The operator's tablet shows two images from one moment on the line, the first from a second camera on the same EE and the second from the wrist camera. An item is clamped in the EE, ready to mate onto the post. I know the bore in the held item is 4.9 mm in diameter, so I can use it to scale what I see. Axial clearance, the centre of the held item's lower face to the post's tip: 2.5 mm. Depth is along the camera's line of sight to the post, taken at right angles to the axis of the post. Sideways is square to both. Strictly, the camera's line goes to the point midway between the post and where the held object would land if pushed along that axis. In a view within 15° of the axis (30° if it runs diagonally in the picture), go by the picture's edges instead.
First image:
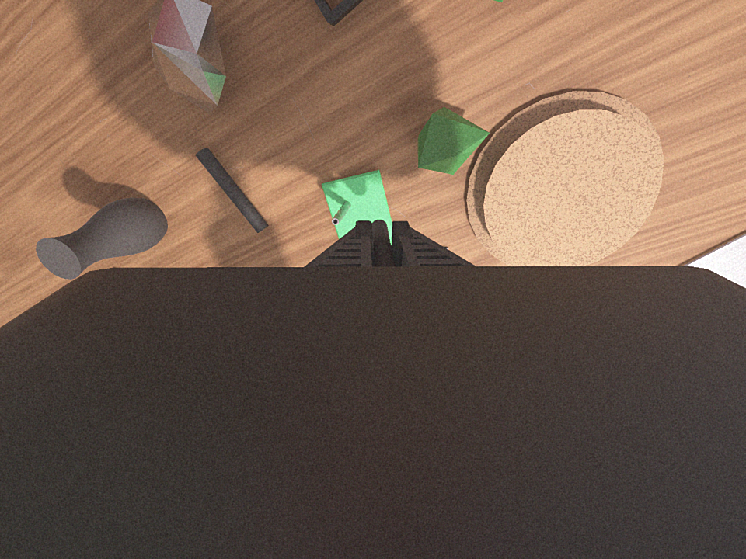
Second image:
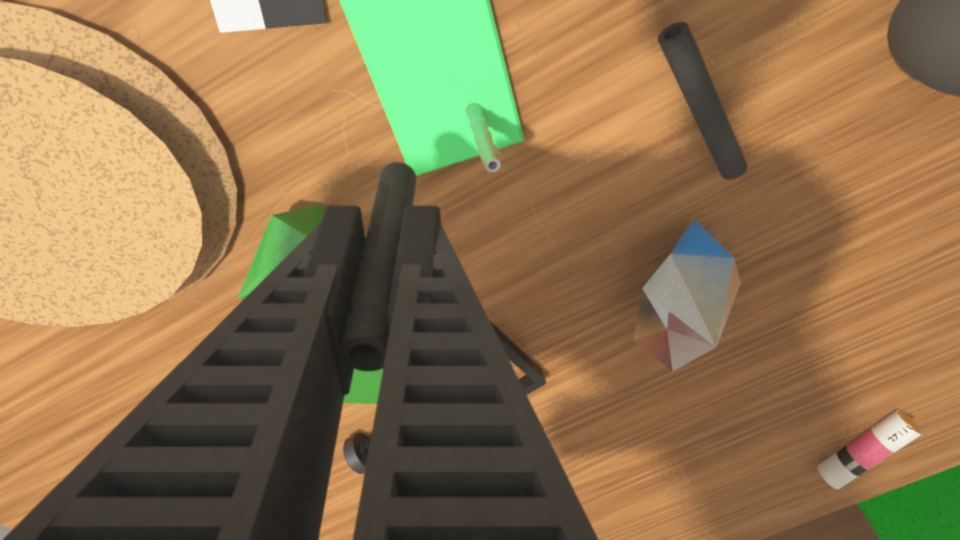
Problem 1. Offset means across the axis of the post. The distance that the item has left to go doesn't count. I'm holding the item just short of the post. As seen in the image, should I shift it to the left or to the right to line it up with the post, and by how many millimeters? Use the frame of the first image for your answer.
To the left, 19 mm
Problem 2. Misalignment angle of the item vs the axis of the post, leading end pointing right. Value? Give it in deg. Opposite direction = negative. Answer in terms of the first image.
-8
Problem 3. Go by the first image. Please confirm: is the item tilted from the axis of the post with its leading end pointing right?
No
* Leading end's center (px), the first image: (378, 227)
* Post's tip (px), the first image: (335, 221)
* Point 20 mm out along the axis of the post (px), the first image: (324, 236)
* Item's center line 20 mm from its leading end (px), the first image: (381, 243)
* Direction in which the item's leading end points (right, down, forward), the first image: [-0.03, -0.47, 0.88]
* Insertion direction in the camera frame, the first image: [0.13, -0.47, 0.87]
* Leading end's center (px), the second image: (398, 177)
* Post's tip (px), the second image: (492, 165)
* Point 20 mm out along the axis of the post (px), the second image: (510, 215)
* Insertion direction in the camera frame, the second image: [-0.16, -0.64, 0.75]
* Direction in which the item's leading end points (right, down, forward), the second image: [0.00, -0.65, 0.76]
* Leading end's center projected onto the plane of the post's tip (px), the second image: (397, 171)
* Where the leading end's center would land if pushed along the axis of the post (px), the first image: (379, 225)
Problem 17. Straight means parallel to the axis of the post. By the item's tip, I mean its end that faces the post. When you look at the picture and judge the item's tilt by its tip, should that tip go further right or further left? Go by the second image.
The tip should go further left.
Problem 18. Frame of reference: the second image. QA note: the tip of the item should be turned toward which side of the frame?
Left
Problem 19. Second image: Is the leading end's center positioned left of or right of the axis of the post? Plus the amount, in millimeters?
Left, 21 mm
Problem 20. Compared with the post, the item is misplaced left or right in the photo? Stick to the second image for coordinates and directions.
Left
